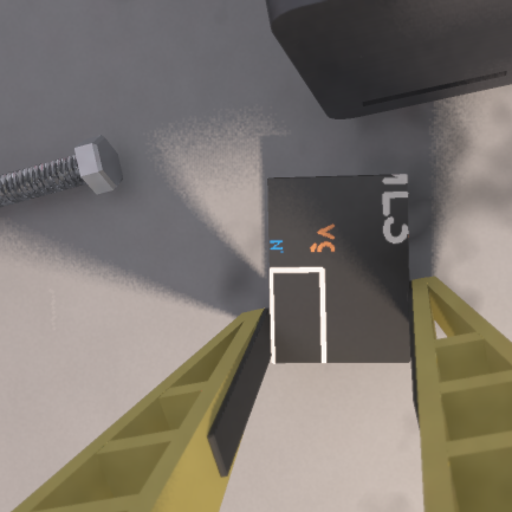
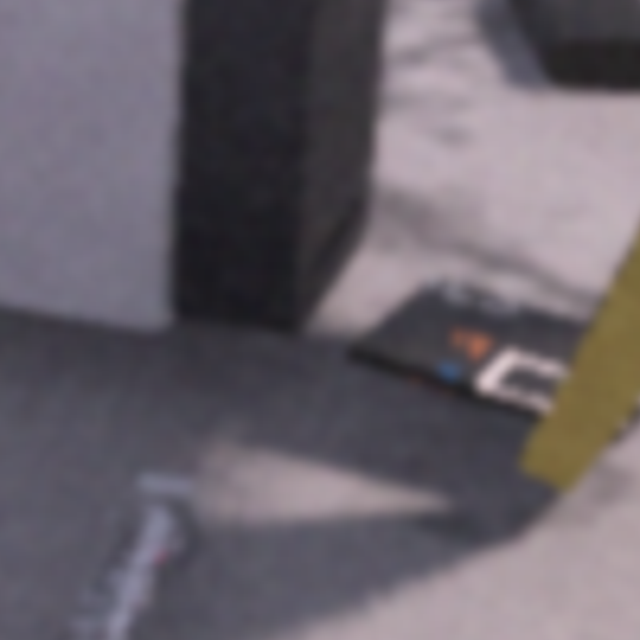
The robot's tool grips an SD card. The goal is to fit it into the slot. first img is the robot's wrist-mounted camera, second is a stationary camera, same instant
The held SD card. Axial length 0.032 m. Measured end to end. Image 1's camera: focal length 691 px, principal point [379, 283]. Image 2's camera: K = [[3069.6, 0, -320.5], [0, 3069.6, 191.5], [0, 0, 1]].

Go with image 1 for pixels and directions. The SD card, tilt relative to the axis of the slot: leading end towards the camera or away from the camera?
towards
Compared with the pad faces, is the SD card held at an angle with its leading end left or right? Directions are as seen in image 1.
right
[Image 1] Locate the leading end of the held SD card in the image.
[337, 176]
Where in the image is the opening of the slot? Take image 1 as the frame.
[433, 88]
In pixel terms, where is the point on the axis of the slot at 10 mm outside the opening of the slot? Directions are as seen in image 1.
[445, 146]
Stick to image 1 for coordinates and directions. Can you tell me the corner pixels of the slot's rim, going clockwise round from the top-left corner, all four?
[361, 102], [507, 70], [505, 75], [363, 106]
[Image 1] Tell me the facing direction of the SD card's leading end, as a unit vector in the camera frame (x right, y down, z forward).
[-0.02, -1.00, -0.04]
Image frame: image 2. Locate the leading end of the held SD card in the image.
[389, 317]
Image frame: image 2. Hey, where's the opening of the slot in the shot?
[336, 237]
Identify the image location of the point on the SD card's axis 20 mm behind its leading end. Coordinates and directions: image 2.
[554, 367]
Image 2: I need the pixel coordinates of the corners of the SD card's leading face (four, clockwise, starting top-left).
[347, 344], [431, 275], [428, 291], [344, 361]
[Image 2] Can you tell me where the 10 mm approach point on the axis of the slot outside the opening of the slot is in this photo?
[418, 250]
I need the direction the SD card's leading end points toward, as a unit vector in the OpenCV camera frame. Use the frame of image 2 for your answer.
[-0.81, -0.26, 0.52]
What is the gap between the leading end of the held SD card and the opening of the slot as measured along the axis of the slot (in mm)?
11.0 mm
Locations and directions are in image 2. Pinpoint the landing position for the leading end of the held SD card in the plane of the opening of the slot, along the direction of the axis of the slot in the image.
[295, 301]
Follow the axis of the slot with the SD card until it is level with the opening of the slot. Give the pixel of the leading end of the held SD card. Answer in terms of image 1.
[325, 113]
